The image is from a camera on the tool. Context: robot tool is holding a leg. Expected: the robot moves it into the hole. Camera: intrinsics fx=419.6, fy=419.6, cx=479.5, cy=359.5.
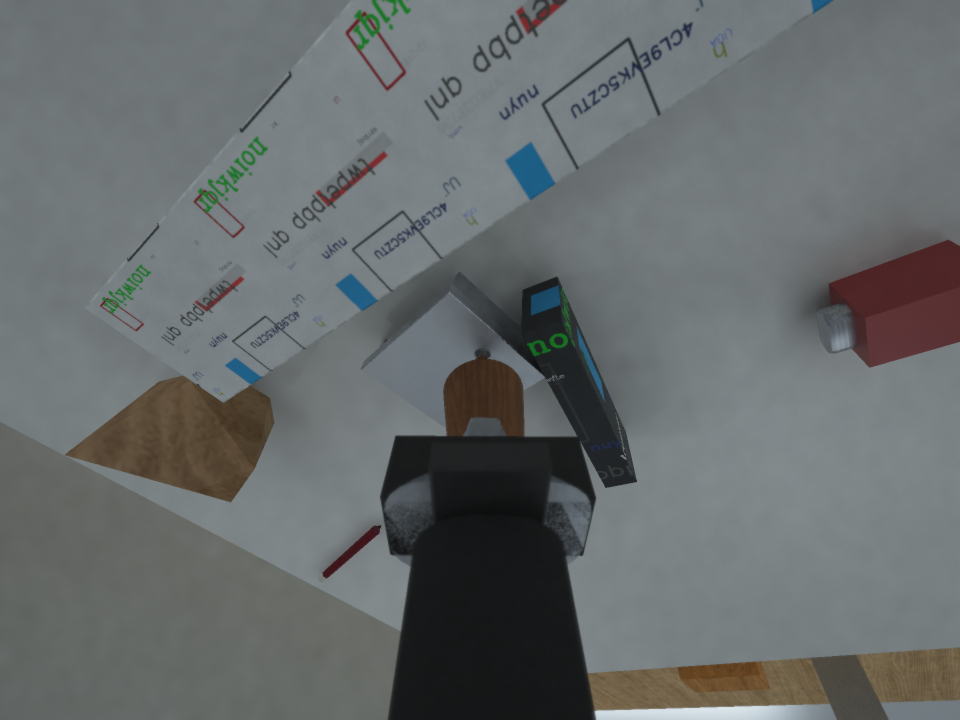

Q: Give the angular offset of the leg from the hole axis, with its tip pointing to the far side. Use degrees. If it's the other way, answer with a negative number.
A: 10
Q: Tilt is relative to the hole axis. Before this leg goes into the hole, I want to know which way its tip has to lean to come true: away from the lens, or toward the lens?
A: Toward the lens
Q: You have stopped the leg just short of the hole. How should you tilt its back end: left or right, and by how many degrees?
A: Left, 6°
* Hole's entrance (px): (482, 355)
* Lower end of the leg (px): (481, 361)
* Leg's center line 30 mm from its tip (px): (483, 402)
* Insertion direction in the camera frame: [0.09, -0.65, 0.76]
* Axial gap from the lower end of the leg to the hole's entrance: 4.2 mm
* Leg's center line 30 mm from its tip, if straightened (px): (474, 412)
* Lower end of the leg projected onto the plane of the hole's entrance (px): (482, 355)
